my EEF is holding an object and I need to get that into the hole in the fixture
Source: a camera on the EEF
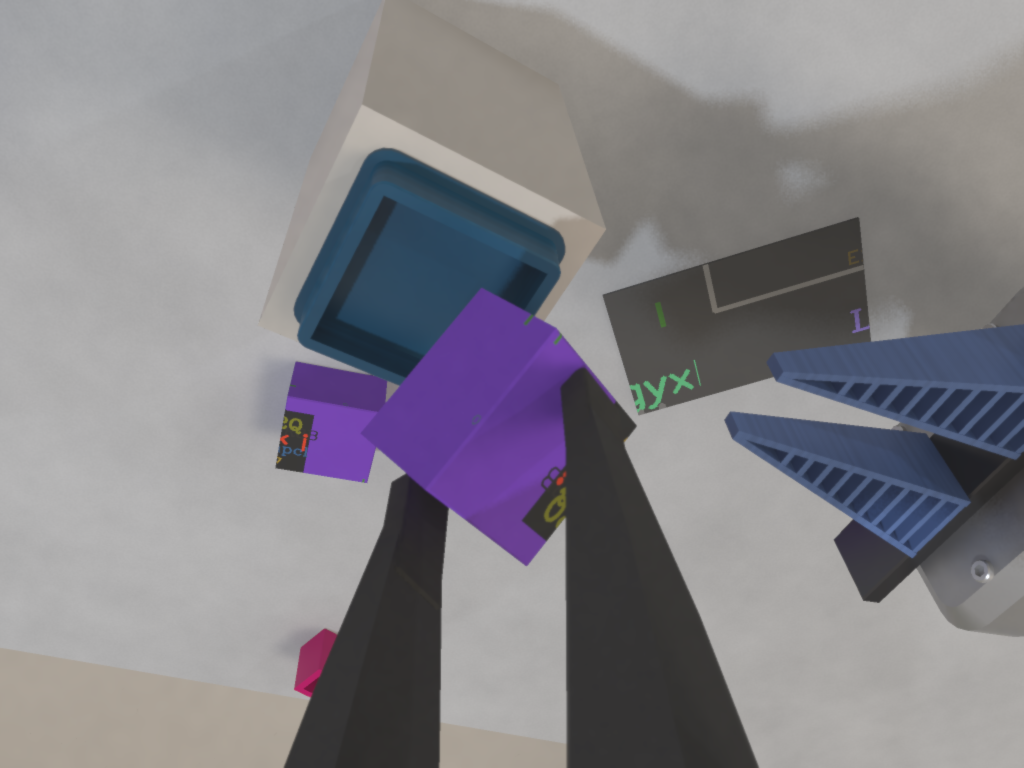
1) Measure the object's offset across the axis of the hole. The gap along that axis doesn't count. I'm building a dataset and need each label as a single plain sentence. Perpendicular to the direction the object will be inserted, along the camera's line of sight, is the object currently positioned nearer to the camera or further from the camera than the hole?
It is positioned further from the camera.
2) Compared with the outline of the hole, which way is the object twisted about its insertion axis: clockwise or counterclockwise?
It's twisted clockwise.
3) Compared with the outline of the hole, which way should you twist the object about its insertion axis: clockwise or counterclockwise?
Twist it counterclockwise.
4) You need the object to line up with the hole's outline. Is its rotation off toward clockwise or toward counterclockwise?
It's off toward clockwise.
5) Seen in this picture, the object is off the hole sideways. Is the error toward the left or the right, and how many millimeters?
Toward the right, 7.9 mm
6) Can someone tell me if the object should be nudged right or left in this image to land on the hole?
It should be nudged left.
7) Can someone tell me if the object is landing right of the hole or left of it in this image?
It's landing right of it.
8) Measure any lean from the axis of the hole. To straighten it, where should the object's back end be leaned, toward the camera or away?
It should be leaned away from the camera.
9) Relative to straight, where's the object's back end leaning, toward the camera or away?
It's leaning toward the camera.
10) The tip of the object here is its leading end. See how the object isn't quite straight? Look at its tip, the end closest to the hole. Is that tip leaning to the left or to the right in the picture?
Left
